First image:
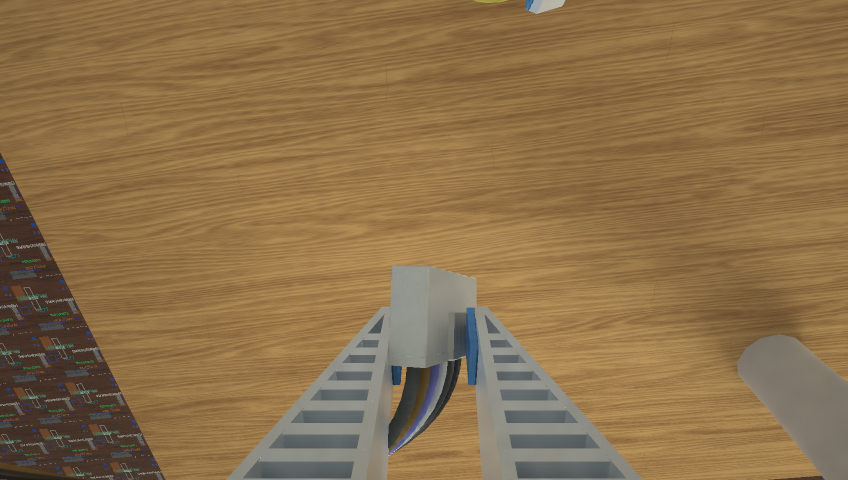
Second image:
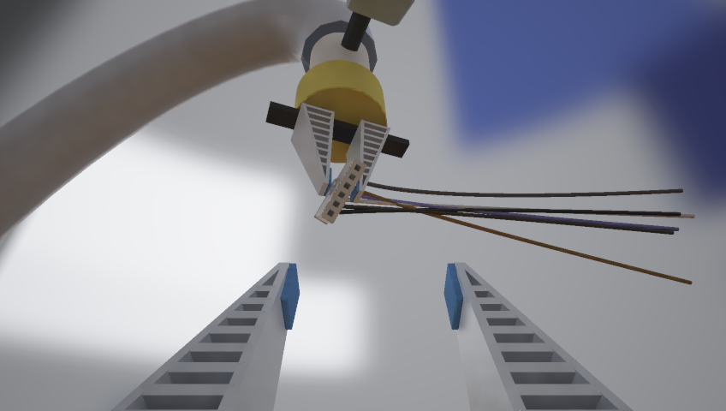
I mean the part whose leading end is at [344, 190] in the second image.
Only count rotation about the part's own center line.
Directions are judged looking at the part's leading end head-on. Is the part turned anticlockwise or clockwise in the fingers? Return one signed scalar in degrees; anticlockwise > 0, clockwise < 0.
-20
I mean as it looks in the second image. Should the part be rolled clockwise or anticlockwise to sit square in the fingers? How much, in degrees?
Anticlockwise, 20 deg
